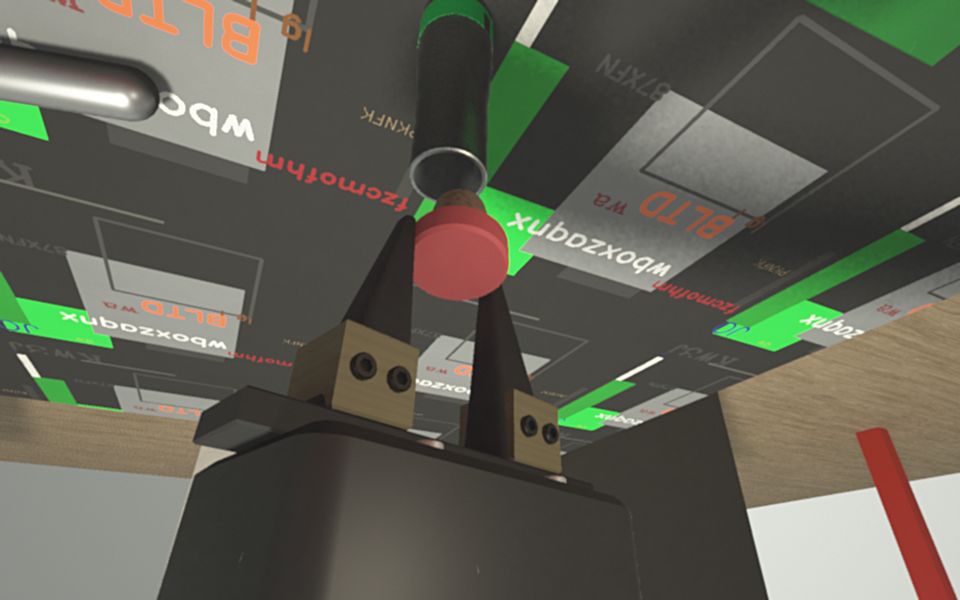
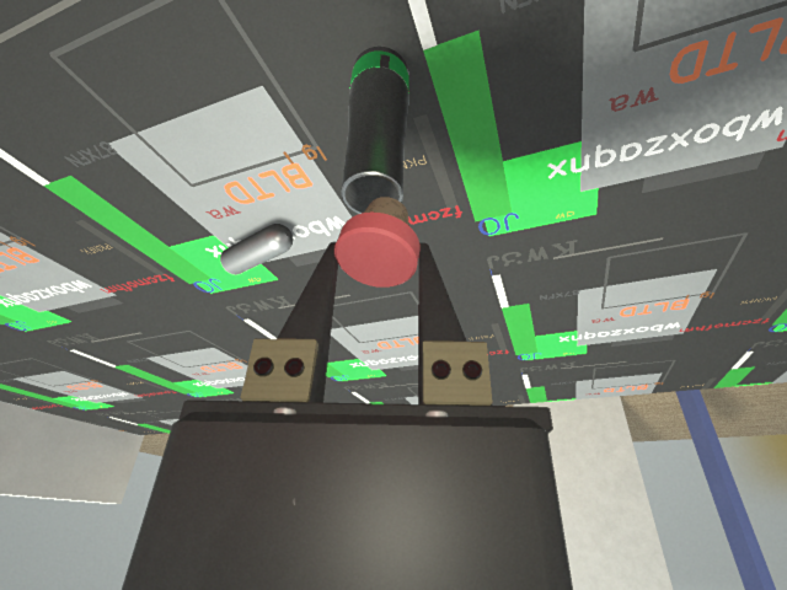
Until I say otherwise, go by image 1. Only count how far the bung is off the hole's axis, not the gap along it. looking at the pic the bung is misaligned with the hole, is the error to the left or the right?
to the right

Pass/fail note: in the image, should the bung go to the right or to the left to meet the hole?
To the left

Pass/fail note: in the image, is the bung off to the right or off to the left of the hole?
Off to the right

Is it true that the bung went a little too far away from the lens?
Yes

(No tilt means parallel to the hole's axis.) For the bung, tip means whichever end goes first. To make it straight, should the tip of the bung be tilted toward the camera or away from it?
The tip should be tilted 11° toward the camera.

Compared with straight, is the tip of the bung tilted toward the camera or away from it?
The tip is tilted 11° away from the camera.
